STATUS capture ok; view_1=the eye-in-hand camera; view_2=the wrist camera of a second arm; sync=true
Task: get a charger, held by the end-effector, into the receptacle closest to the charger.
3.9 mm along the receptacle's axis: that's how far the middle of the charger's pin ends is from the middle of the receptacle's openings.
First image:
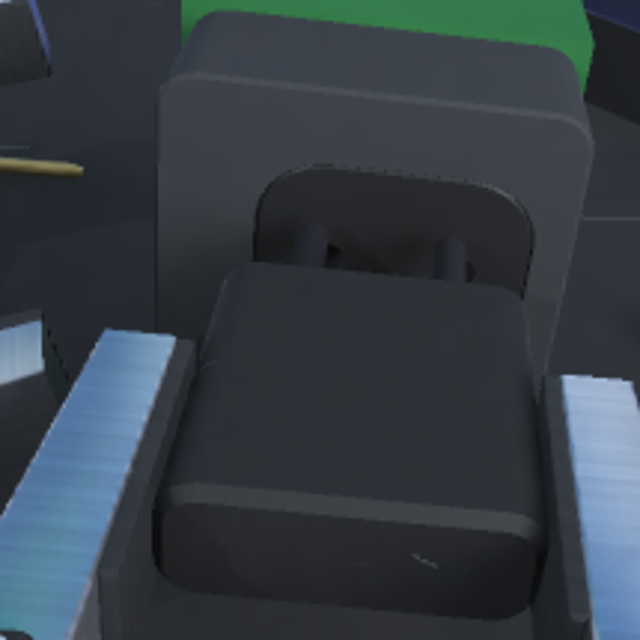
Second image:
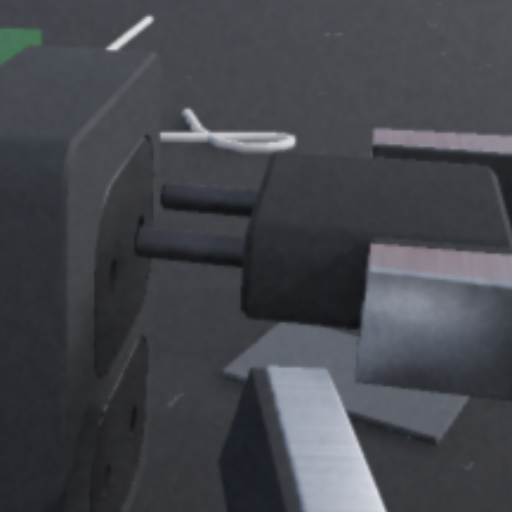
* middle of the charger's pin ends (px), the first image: [381, 240]
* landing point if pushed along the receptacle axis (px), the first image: [383, 224]
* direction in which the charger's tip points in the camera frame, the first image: [0.03, -0.46, 0.89]
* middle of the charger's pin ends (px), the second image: [150, 217]
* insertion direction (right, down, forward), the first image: [0.02, -0.46, 0.89]
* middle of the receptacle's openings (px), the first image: [390, 266]
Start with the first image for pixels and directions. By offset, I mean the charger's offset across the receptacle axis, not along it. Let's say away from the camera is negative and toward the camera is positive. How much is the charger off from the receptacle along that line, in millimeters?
+7.2 mm
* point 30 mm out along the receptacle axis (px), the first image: [377, 415]
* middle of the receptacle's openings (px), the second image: [127, 253]
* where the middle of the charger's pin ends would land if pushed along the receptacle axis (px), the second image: [125, 214]
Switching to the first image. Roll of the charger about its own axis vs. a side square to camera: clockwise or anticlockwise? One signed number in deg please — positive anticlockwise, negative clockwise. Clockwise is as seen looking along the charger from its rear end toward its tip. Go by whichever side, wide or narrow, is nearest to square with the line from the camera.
0.0
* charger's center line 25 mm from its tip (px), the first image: [368, 361]
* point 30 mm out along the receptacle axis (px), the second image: [317, 272]
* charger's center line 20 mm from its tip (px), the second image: [280, 229]
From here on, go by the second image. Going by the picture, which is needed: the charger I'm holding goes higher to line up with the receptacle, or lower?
lower
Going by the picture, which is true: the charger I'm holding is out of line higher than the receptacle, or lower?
higher
